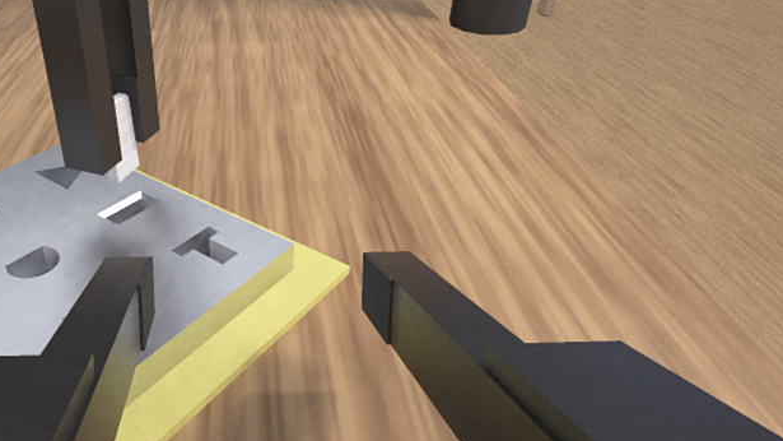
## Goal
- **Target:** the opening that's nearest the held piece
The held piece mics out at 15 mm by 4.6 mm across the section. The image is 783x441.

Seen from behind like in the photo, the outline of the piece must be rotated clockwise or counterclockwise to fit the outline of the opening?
clockwise
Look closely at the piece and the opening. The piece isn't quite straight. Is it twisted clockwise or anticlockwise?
anticlockwise
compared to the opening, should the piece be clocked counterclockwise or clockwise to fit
clockwise
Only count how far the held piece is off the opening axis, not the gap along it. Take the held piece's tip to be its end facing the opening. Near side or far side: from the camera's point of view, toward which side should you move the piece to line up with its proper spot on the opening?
Near side
